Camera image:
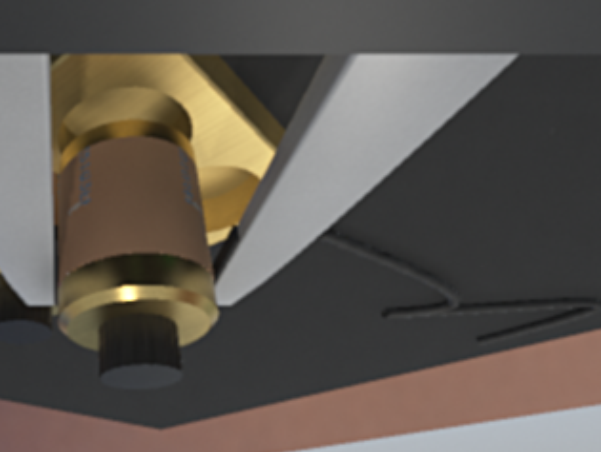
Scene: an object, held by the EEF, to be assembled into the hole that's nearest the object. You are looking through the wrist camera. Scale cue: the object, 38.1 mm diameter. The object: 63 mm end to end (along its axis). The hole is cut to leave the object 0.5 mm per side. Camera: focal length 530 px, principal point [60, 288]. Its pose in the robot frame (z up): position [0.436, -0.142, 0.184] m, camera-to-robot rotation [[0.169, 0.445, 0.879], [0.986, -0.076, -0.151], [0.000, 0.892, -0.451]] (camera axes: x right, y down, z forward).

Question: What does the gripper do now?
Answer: It's lined up and straight, so guide it straight in.
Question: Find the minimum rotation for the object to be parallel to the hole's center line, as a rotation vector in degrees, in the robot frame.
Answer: [0, 0, 0]
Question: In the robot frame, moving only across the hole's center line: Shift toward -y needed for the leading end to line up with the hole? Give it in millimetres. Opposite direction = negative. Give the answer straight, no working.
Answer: -0.1
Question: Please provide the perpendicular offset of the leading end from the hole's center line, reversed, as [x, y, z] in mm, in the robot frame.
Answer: [0.2, 0.1, 0.0]
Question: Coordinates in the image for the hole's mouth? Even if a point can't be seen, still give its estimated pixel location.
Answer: [124, 140]
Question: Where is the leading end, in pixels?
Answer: [125, 163]
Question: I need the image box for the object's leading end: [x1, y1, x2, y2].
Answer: [66, 119, 186, 199]
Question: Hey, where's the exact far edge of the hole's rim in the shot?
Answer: [127, 182]
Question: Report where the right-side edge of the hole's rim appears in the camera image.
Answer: [192, 132]
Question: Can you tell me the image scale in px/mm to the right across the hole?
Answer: 3.5
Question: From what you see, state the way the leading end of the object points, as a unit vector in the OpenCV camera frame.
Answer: [0.00, -0.89, 0.45]
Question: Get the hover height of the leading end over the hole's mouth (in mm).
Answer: 8.8 mm
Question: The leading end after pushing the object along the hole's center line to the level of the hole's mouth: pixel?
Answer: [124, 139]
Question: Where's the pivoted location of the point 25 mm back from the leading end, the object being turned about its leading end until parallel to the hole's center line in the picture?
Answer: [131, 238]
